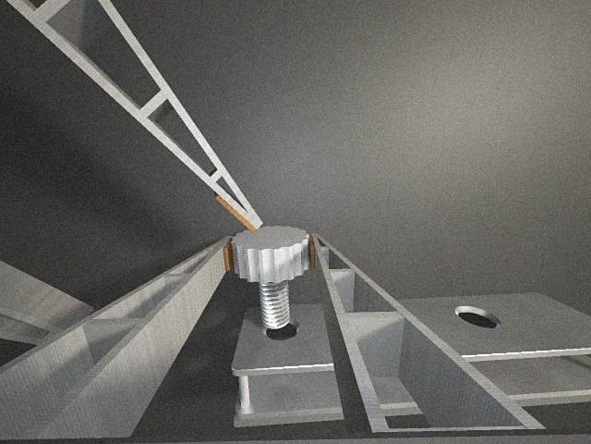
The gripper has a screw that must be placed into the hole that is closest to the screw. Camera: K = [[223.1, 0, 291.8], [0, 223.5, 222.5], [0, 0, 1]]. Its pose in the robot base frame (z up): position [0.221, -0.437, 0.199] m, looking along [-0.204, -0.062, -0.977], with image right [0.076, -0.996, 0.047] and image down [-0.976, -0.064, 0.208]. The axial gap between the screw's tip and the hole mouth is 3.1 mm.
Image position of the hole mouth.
[281, 327]
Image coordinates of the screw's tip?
[275, 319]
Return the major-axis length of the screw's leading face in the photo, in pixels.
26 px
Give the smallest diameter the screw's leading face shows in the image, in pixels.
17 px
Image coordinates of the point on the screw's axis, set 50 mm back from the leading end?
[271, 252]
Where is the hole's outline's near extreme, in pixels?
[281, 338]
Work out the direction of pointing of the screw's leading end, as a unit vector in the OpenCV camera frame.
[0.03, 0.97, 0.25]
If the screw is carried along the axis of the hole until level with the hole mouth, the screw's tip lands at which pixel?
[275, 323]
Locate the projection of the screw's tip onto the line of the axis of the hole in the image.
[281, 323]
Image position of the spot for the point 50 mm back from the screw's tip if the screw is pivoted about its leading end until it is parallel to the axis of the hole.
[272, 251]
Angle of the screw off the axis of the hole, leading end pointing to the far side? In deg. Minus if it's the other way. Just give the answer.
2
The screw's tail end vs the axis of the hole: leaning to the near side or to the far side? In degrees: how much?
Near side, 2°
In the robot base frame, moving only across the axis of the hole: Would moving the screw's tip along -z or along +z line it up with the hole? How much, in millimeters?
+z, 3.9 mm
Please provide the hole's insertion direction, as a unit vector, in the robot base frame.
[-0.99, -0.10, 0.00]
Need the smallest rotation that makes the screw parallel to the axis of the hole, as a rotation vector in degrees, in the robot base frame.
[0, 2, -1]
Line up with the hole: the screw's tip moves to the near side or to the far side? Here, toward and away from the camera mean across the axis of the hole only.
Near side
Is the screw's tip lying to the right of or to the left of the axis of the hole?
Left
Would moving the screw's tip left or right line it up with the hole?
Right
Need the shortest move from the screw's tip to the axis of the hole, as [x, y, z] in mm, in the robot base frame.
[0.4, -3.7, 3.9]
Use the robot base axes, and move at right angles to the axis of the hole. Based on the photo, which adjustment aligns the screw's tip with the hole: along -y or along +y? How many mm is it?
-y, 3.7 mm
